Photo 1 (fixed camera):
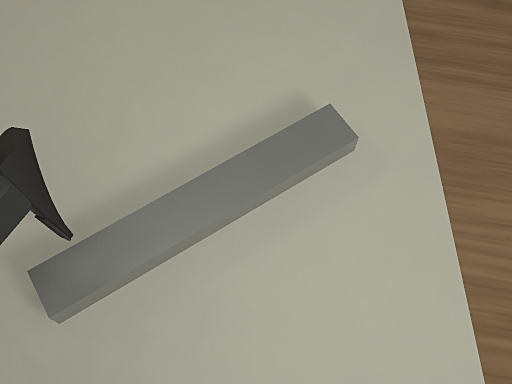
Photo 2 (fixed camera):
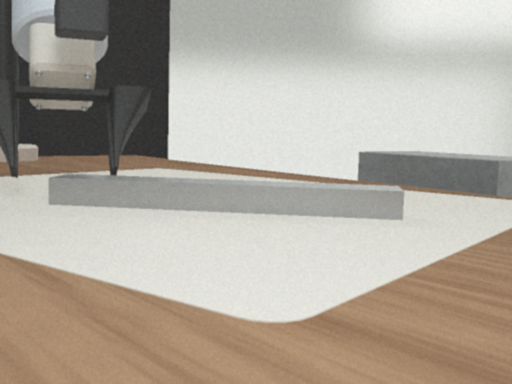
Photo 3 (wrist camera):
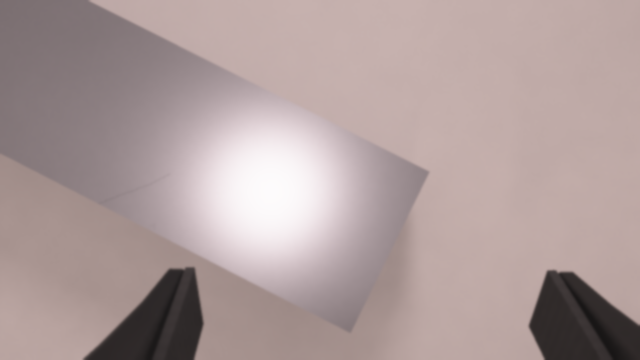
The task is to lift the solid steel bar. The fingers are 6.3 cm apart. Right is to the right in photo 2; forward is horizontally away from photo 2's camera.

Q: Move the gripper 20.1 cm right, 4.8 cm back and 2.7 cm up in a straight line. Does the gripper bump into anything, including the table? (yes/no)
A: no
